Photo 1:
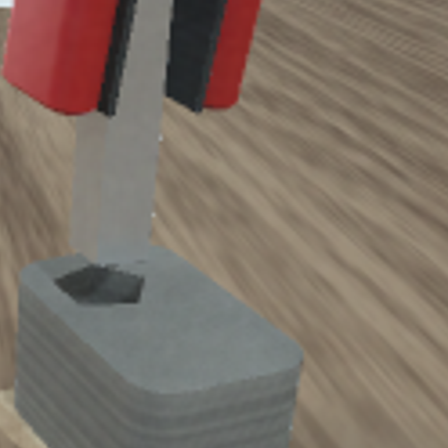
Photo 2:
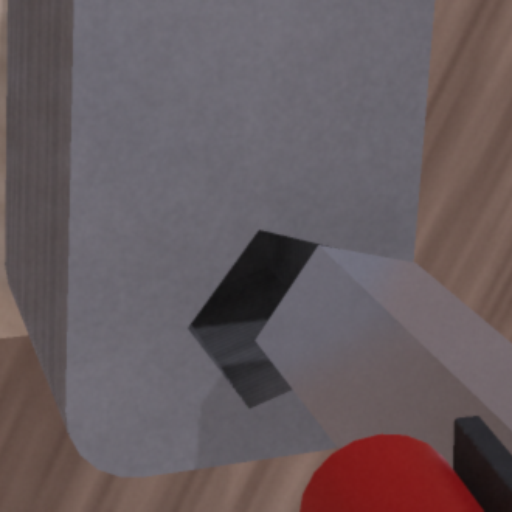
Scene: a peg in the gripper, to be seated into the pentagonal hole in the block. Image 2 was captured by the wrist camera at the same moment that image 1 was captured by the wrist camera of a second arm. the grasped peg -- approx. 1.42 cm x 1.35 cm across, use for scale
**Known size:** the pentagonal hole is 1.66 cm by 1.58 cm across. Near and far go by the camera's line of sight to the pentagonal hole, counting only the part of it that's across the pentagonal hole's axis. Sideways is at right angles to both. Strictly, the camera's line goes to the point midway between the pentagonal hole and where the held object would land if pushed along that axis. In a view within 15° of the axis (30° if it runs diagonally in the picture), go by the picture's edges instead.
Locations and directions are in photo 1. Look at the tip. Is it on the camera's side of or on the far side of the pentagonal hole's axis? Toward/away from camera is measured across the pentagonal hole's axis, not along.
Camera's side
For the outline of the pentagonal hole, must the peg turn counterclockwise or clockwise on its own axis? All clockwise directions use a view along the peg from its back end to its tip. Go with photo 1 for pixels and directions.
Clockwise
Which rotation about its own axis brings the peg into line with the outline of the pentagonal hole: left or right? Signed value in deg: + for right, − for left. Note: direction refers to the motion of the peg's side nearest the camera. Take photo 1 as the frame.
-3
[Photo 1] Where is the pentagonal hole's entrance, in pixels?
(101, 285)
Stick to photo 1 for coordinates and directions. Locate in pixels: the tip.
(113, 249)
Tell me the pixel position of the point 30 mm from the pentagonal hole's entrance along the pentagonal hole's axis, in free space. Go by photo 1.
(113, 122)
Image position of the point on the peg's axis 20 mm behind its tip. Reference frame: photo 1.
(121, 137)
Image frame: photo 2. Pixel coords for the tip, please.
(342, 323)
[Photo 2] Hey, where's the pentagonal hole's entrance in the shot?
(283, 317)
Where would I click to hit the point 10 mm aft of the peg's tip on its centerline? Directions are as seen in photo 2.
(410, 395)
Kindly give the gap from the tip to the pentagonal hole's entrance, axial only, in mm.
8.9
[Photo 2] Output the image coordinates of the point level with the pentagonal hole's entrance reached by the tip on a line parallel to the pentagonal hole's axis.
(293, 271)
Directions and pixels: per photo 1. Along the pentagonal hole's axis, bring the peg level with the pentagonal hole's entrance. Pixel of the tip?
(109, 296)
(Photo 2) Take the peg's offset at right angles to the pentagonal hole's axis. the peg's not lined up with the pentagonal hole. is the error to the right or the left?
to the right
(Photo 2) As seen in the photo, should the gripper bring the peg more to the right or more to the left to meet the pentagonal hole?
It should bring it more to the left.
